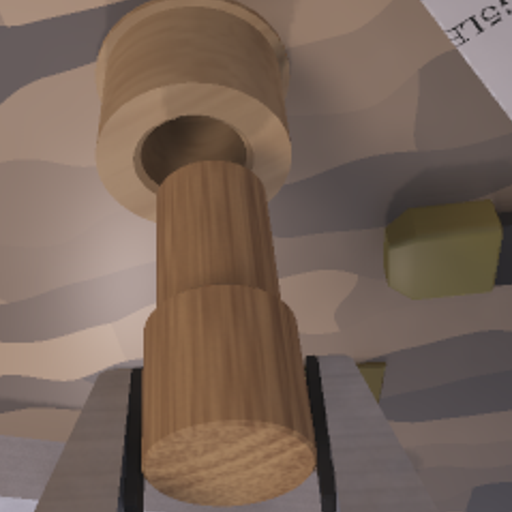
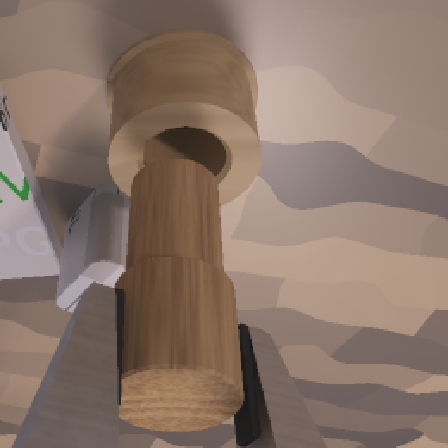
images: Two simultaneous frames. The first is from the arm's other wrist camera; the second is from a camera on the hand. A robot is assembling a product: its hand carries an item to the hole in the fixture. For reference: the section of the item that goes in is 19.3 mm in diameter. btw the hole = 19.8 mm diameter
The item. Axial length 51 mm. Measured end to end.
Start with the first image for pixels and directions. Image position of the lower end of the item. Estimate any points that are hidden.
(210, 193)
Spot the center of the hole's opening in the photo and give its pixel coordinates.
(193, 161)
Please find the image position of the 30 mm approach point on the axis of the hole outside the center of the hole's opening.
(195, 290)
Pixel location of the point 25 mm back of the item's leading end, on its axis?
(218, 307)
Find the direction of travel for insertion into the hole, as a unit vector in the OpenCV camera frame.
[-0.01, -0.69, 0.73]
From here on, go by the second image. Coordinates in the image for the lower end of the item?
(174, 183)
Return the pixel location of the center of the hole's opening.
(184, 162)
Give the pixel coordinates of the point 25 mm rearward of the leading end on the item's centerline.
(174, 274)
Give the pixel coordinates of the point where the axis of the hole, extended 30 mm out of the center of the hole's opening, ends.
(189, 265)
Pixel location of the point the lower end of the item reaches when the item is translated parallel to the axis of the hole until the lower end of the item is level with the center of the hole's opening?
(173, 157)
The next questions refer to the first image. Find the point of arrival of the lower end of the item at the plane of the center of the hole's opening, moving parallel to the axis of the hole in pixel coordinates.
(209, 160)
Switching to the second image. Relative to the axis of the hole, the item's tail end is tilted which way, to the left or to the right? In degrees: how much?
1.2° left
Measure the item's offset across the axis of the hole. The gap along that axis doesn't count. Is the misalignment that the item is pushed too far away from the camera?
No
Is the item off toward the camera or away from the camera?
toward the camera
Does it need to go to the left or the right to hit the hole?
right
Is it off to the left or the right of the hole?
left
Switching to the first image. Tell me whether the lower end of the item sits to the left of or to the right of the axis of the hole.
Right
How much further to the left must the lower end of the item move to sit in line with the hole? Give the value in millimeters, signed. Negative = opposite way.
2.9
